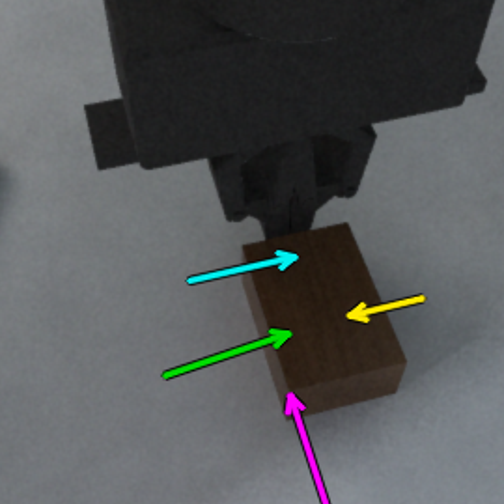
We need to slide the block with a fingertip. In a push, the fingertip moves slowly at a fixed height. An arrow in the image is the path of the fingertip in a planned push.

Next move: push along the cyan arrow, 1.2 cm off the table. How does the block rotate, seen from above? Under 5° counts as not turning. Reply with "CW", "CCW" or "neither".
CW

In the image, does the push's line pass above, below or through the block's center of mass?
Above it

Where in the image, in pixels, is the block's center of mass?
(317, 318)

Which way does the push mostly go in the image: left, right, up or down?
right
